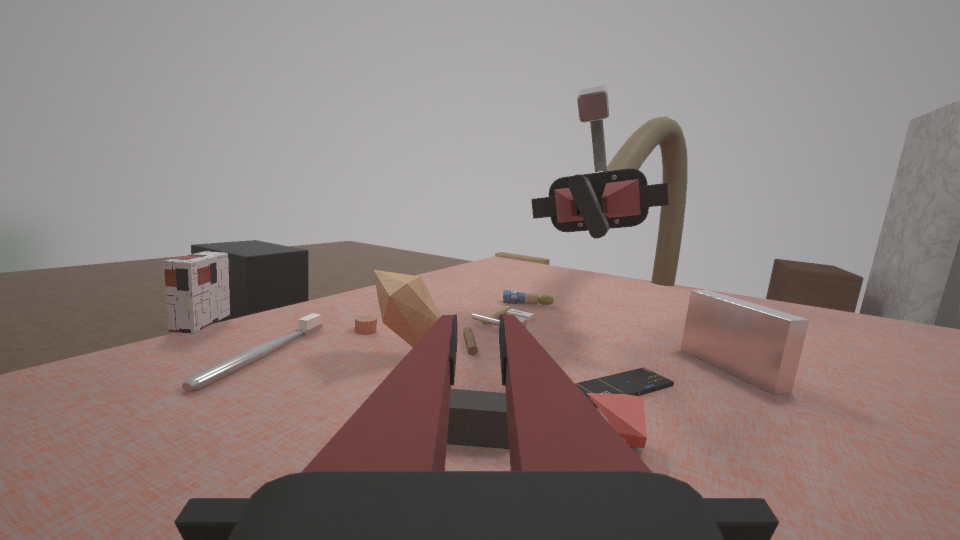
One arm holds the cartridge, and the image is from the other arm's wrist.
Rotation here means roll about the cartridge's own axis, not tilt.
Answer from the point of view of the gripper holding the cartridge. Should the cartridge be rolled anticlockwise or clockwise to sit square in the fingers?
Anticlockwise
